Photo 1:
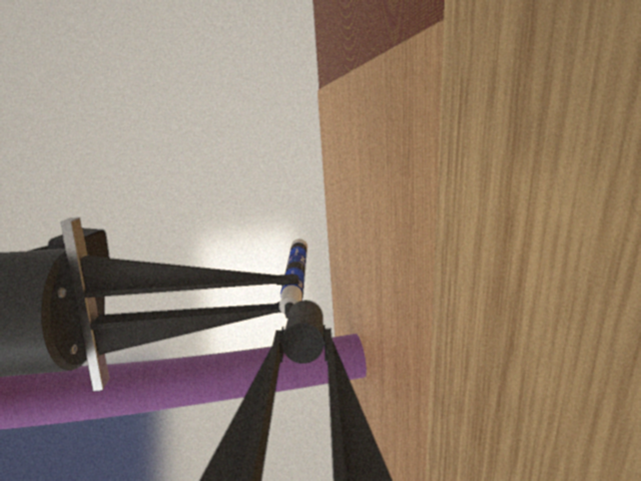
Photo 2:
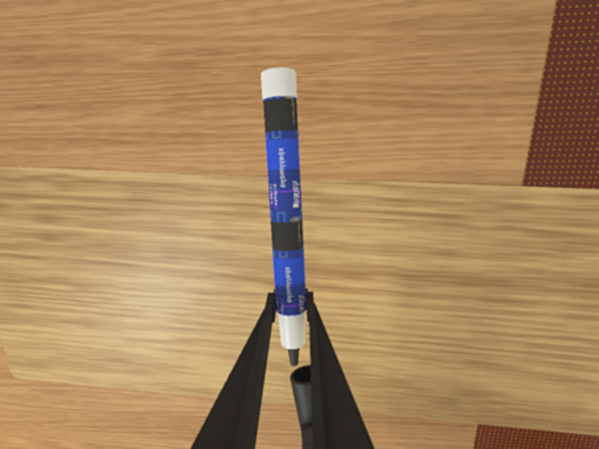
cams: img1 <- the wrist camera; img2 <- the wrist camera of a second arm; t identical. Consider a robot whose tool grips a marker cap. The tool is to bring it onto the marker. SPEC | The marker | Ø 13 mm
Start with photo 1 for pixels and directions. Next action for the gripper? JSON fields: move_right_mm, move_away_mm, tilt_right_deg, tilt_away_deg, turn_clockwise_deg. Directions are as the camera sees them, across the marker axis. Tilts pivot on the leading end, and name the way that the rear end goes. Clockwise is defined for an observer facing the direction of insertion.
{"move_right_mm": -9.3, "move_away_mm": 6.7, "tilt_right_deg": 2, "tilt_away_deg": 8, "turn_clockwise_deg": 0}
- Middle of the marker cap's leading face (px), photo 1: (306, 316)
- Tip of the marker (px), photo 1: (288, 315)
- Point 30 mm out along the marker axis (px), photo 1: (283, 345)
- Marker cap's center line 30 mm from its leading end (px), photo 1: (303, 339)
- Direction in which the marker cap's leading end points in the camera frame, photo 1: [0.04, -0.11, 0.99]
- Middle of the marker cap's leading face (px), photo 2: (306, 374)
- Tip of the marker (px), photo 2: (294, 364)
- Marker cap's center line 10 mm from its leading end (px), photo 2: (309, 391)
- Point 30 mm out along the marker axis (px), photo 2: (297, 419)
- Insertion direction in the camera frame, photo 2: [-0.05, -0.99, -0.15]
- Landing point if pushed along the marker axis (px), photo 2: (305, 353)
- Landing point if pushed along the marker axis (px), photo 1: (306, 306)
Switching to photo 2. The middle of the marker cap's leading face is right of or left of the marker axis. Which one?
Right
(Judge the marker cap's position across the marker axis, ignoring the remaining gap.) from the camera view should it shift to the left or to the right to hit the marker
to the left
